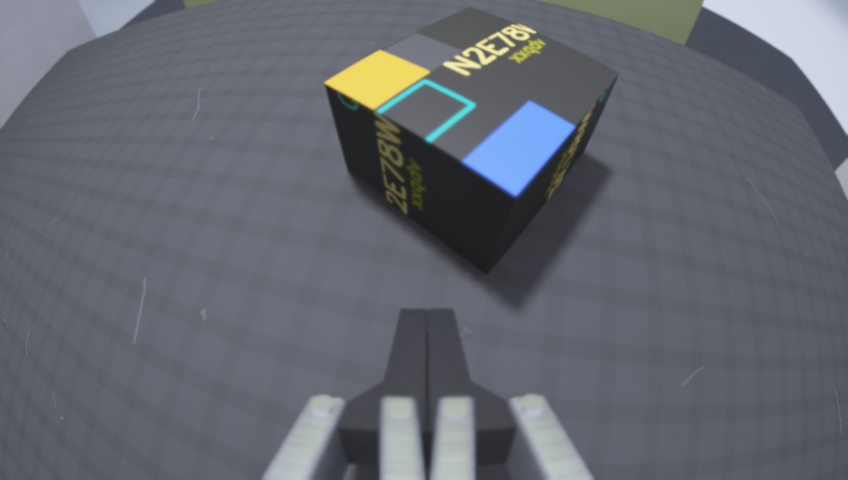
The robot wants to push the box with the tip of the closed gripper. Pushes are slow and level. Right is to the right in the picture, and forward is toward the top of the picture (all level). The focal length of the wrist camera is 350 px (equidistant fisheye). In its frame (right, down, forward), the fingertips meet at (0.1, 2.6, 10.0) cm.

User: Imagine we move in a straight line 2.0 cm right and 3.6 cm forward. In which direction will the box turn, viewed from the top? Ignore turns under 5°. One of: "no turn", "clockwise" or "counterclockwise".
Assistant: counterclockwise

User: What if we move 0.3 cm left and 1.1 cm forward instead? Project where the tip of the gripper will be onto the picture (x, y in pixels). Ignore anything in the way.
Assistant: (416, 292)

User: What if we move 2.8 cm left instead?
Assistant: (334, 326)
